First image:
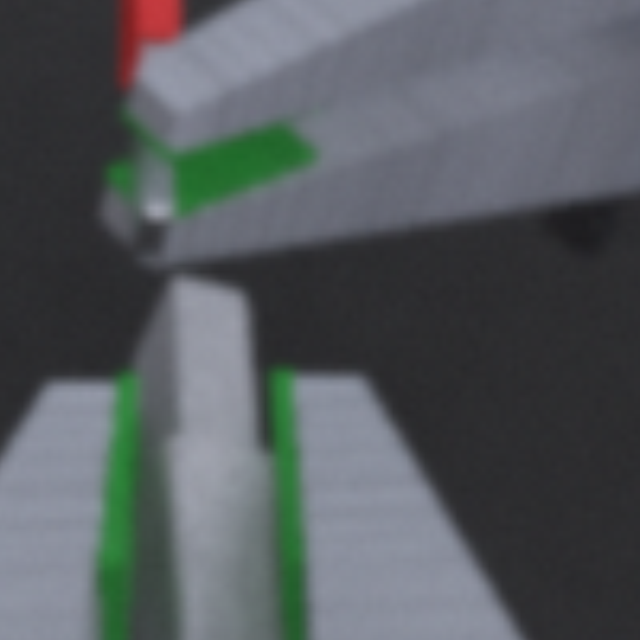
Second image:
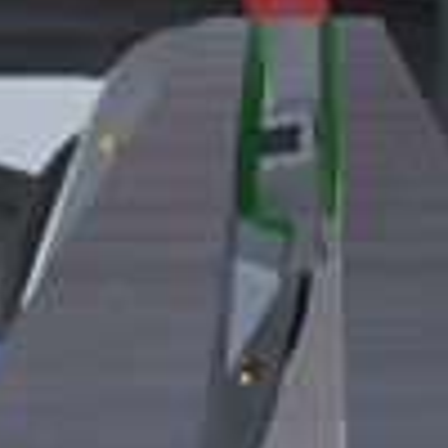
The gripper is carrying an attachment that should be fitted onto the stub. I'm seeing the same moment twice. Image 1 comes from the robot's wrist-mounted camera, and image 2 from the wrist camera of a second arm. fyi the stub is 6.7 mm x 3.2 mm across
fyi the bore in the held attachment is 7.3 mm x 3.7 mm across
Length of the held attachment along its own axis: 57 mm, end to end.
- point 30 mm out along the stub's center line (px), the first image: [155, 470]
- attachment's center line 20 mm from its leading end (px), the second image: [281, 180]
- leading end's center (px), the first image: [189, 324]
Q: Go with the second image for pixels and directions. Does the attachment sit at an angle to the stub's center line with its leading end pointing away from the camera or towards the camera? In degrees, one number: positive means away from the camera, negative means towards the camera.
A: 1
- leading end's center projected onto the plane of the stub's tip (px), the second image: [274, 107]
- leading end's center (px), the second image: [278, 140]
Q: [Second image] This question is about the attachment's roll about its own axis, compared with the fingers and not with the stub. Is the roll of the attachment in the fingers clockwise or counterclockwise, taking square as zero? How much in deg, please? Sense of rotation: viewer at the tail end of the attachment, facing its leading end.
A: 23° clockwise
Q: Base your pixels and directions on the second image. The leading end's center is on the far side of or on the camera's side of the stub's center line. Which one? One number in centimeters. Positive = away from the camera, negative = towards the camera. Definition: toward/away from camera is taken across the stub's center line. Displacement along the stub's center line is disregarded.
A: -0.26
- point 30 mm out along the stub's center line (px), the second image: [298, 150]
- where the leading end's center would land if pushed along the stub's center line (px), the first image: [185, 222]
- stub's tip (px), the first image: [152, 237]
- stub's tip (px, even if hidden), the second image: [293, 84]
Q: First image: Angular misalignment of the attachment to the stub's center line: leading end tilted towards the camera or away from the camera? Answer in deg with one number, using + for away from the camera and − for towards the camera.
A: 0
